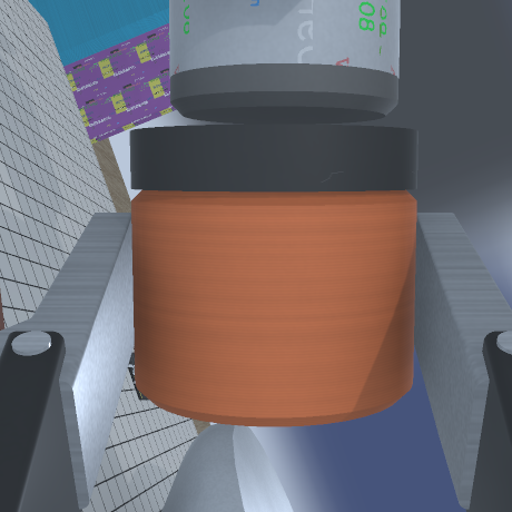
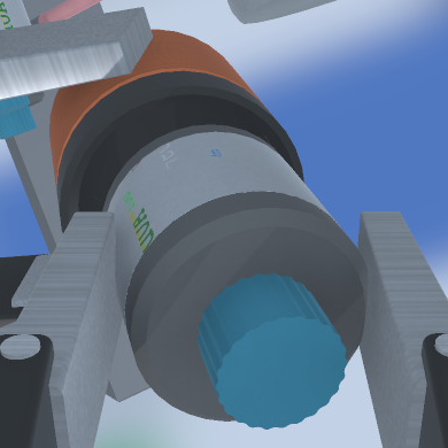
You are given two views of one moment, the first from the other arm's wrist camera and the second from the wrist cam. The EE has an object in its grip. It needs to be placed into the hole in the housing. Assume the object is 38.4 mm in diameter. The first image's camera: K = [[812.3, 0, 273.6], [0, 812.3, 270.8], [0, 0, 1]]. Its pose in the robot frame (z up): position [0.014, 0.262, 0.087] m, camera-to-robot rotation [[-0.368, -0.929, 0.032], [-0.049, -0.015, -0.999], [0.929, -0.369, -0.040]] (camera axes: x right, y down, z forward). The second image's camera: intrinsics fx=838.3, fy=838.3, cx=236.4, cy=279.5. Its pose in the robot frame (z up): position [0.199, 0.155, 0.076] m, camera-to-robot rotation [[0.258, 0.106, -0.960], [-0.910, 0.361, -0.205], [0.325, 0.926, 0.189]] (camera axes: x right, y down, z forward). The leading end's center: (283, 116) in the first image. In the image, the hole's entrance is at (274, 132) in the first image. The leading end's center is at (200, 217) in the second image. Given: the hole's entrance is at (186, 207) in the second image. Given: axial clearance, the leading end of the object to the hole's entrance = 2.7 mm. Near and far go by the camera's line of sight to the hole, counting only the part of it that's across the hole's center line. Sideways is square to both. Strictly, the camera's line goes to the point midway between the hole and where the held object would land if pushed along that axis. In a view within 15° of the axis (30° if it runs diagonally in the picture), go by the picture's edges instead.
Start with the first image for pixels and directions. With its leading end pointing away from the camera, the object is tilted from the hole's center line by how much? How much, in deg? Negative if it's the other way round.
-1

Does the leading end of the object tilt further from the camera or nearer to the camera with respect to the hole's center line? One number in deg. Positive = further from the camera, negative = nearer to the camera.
-1

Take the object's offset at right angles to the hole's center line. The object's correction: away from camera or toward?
Toward the camera.

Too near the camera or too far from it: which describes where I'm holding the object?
Too far from it.

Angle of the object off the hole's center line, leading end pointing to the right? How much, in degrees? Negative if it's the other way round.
0

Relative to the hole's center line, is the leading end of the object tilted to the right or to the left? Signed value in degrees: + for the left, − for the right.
0

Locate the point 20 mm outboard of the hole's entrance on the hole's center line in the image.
(274, 9)

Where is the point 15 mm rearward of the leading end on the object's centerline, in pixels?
(284, 26)

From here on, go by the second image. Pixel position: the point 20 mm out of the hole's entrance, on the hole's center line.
(207, 255)

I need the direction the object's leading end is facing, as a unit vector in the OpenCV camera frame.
[-0.26, -0.49, 0.84]

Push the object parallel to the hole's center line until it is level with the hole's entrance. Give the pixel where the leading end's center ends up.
(198, 211)

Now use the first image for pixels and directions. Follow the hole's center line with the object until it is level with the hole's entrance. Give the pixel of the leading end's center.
(283, 132)
